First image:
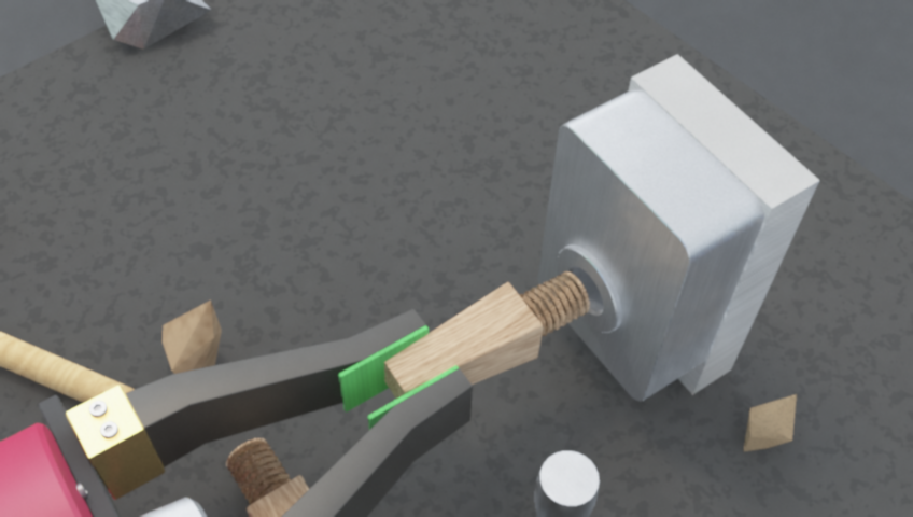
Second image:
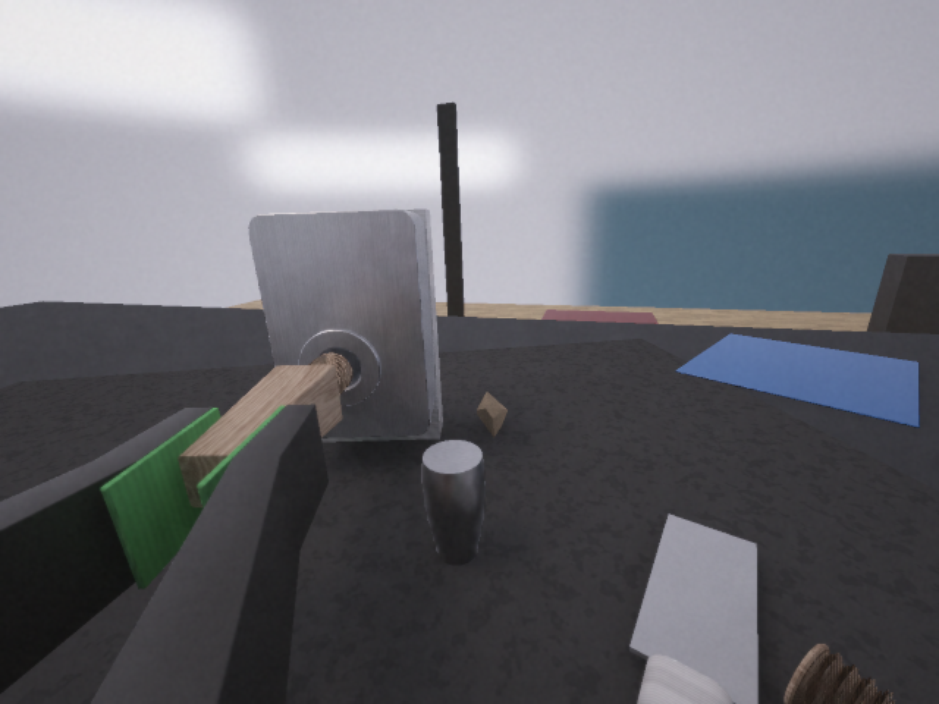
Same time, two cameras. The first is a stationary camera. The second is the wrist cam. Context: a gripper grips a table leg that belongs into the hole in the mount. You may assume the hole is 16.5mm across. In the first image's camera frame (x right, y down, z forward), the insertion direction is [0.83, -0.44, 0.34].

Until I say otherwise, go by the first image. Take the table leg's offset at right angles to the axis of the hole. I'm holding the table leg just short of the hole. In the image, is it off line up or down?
up
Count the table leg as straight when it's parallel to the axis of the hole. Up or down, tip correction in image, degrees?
Up 2.1°
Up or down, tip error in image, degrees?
Down 2.1°
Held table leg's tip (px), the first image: [576, 292]
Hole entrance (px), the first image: [585, 290]
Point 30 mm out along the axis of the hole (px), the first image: [512, 333]
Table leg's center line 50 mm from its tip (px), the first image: [448, 359]
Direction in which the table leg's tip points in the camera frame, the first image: [0.85, -0.41, 0.34]
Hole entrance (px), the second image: [339, 369]
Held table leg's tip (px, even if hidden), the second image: [333, 371]
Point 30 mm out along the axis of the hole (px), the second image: [308, 402]
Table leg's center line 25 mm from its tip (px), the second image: [304, 398]
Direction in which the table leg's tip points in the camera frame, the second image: [0.03, -0.28, 0.96]
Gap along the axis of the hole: 3 mm
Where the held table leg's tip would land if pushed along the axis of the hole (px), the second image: [336, 368]
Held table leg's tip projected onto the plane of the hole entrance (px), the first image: [583, 288]
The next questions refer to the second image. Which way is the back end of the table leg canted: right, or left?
It's canted left.
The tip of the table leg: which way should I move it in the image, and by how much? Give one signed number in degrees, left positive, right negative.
1.8°
